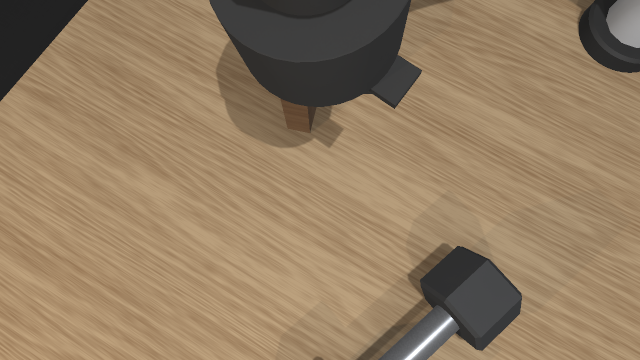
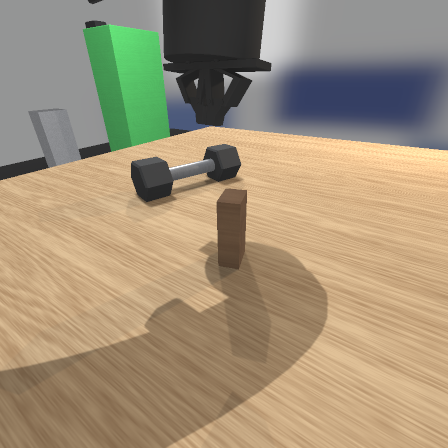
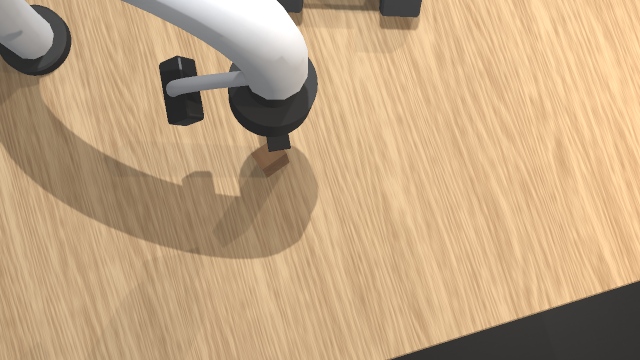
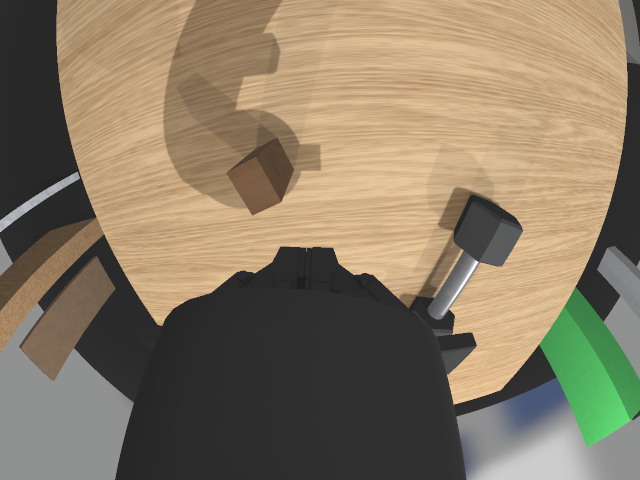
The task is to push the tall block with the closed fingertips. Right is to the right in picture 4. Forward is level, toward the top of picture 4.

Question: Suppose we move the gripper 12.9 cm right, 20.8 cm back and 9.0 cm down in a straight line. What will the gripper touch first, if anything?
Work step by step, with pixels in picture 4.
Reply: Path of the gripper's tip: (306, 259) to (414, 346)
Height above the table: 14.0 cm to 5.1 cm
After 23.2 cm, a finger hits the dumbbell at (417, 344).
Answer: The dumbbell
